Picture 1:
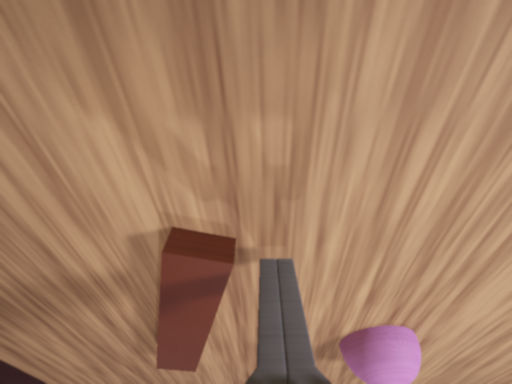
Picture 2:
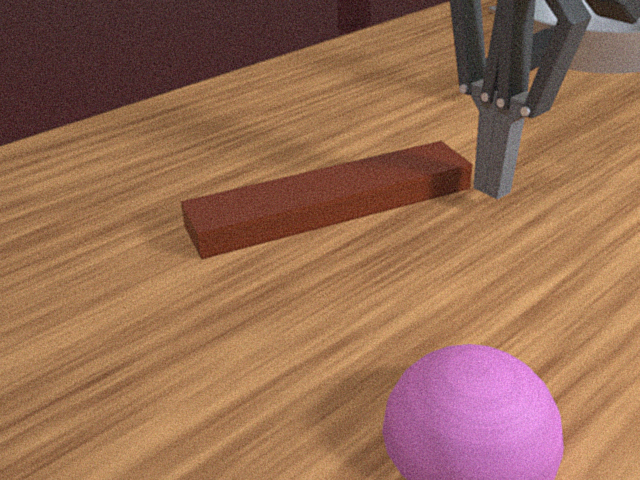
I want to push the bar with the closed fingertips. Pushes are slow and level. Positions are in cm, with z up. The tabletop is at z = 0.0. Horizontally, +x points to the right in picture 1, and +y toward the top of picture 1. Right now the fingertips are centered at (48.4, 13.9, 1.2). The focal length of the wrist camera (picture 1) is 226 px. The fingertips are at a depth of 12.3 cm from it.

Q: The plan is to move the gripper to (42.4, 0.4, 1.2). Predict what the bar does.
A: It slides along with almost no turn.
